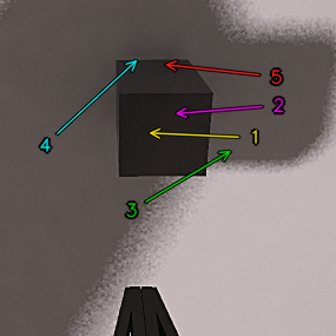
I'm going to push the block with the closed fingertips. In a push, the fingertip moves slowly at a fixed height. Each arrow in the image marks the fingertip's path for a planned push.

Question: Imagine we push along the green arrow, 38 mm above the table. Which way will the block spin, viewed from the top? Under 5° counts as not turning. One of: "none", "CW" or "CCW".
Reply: CCW
